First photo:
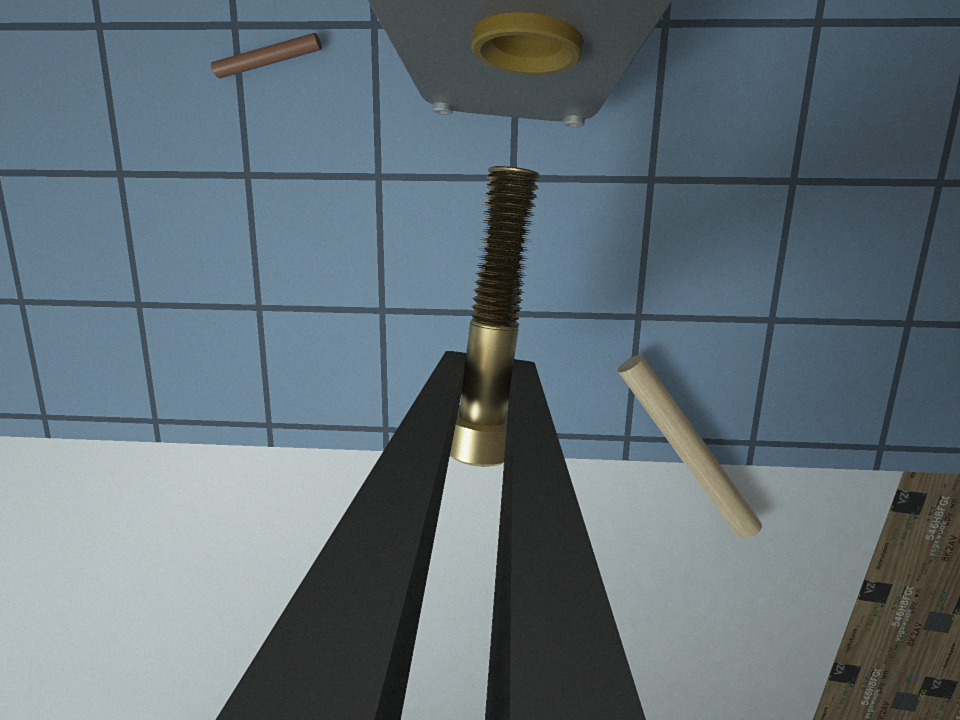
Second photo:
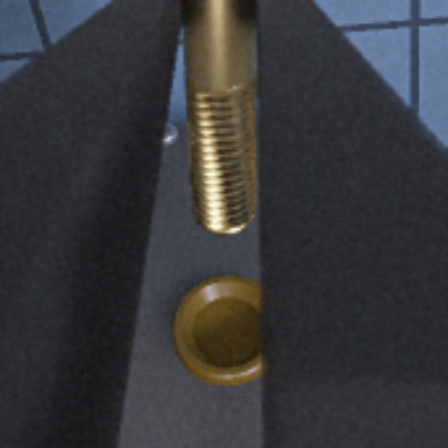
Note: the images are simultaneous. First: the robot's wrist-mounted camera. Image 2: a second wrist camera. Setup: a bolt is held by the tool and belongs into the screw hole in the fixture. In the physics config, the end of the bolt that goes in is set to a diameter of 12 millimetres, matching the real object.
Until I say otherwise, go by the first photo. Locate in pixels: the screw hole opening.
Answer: (525,55)

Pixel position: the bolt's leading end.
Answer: (514,170)

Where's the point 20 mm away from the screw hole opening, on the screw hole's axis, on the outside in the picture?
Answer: (513,167)

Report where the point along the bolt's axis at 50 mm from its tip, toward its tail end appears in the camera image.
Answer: (486,387)

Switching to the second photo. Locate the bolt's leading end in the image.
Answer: (223,209)

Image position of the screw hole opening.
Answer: (227,322)

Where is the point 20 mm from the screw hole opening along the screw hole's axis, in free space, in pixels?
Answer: (223,254)

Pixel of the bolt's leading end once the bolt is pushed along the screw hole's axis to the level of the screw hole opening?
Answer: (227,273)

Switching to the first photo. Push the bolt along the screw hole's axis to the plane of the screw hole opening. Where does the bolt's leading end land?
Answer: (525,75)

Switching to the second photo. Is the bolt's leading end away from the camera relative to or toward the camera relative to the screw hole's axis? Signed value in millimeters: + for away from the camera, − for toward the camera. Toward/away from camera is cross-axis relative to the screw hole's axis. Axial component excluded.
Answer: 10.4

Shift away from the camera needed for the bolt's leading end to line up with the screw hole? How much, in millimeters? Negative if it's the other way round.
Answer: -10.4

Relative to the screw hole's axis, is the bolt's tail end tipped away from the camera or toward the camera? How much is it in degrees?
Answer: away, 1 deg

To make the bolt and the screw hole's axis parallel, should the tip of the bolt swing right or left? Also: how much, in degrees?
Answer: right, 1 deg

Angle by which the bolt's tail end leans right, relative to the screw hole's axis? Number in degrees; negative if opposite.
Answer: 1

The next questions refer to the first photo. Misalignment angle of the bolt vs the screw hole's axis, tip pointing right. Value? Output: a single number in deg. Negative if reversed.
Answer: 1

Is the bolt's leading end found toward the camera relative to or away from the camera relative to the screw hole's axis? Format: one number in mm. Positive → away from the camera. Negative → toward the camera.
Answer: 10.4

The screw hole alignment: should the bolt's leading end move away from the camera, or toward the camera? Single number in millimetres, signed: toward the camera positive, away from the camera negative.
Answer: 10.4
